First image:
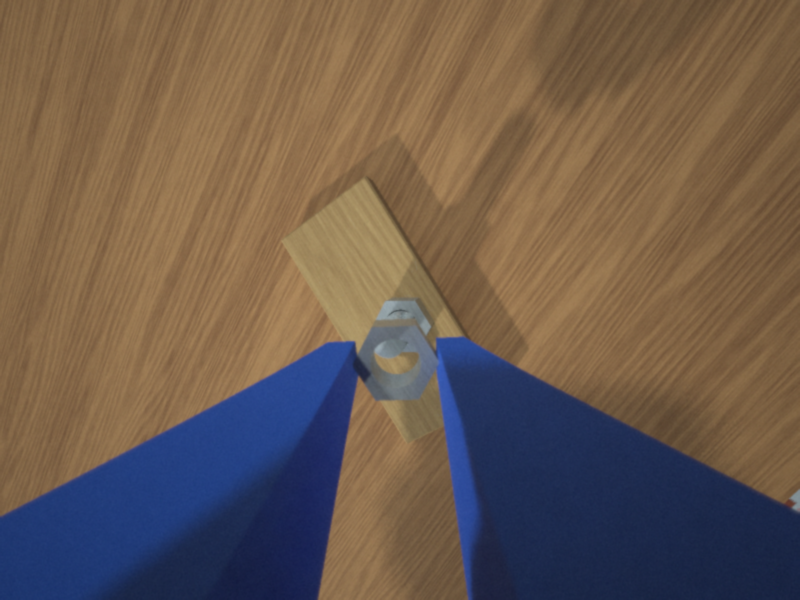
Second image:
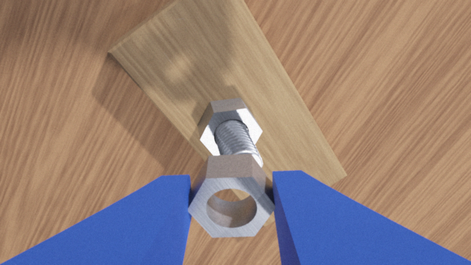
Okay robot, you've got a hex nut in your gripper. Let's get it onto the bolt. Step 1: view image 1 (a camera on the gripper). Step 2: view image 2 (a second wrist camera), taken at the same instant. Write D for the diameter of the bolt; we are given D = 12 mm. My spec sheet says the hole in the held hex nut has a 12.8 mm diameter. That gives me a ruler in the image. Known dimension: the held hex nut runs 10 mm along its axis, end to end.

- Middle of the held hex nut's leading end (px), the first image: [396, 352]
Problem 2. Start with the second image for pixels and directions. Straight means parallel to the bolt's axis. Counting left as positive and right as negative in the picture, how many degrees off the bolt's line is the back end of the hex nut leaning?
11°
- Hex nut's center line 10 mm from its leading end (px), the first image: [395, 363]
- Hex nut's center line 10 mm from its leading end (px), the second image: [231, 208]
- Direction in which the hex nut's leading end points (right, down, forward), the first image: [0.03, -0.12, 0.99]
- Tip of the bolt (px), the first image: [386, 340]
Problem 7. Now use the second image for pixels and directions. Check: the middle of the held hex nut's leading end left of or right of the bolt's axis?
Left
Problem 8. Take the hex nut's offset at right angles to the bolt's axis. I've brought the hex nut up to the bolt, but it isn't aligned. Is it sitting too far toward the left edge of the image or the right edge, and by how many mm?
The left edge, 4.7 mm
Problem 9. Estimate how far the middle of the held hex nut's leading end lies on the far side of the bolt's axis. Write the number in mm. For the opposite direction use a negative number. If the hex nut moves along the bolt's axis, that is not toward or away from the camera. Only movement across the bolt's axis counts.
-2.2
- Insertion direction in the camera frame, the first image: [0.22, -0.14, 0.97]
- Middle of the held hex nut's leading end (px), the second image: [232, 183]
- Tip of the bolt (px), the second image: [243, 167]
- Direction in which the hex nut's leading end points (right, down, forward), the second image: [0.01, -0.49, 0.87]
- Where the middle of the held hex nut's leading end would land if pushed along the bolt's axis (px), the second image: [227, 167]
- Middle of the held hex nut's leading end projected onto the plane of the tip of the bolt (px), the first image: [402, 344]
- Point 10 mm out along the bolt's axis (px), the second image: [251, 188]
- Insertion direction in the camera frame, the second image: [-0.19, -0.47, 0.86]
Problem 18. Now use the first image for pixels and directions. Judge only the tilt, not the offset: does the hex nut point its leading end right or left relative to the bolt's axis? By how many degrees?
Left, 11°
